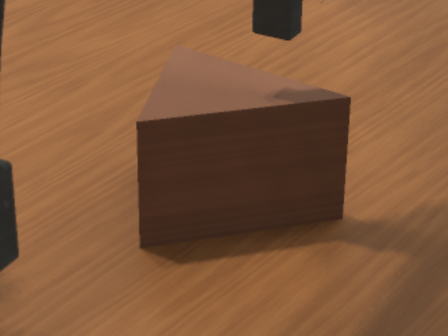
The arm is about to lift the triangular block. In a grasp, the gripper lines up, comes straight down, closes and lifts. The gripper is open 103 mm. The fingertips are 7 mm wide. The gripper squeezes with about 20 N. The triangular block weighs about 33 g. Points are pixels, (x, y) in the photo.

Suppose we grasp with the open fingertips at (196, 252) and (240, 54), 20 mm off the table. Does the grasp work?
Yes.
